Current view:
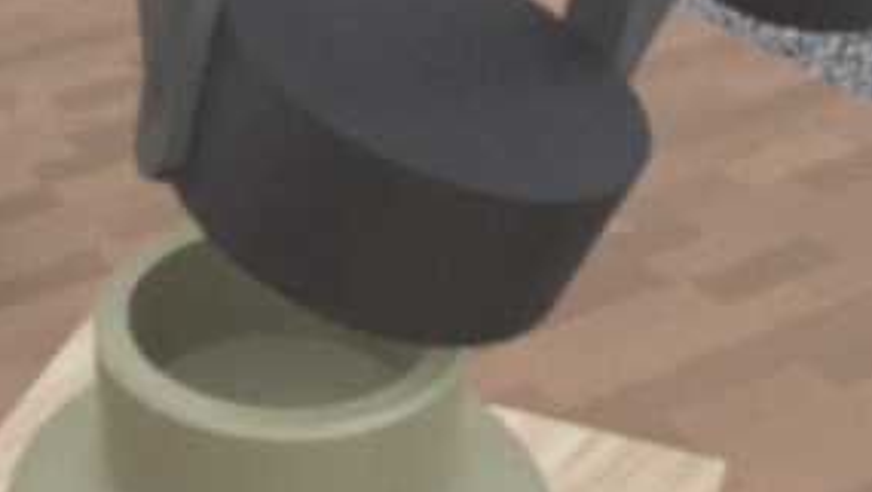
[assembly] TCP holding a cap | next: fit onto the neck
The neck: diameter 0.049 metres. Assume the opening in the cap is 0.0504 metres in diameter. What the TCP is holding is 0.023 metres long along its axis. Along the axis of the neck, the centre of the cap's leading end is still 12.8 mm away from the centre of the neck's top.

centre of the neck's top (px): [280, 310]
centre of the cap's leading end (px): [363, 197]
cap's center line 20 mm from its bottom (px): [428, 70]
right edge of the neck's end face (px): [465, 318]
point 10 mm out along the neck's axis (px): [282, 245]
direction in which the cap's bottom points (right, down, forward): [-0.28, 0.73, 0.63]
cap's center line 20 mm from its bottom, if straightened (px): [372, 55]
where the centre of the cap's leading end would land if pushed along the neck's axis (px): [358, 279]

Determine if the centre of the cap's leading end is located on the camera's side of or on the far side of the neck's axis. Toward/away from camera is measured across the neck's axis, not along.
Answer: far side

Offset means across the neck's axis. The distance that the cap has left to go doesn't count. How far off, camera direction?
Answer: 7.7 mm too far from the camera.

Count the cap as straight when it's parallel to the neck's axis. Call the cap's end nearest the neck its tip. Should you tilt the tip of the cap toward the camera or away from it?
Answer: toward
